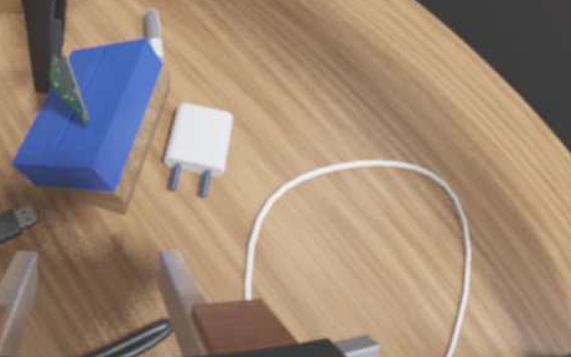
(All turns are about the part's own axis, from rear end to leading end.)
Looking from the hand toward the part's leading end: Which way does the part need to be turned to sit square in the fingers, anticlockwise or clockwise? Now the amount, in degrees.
Clockwise, 25.7°
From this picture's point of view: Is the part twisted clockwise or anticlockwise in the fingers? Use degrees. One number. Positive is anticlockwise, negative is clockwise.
25.7
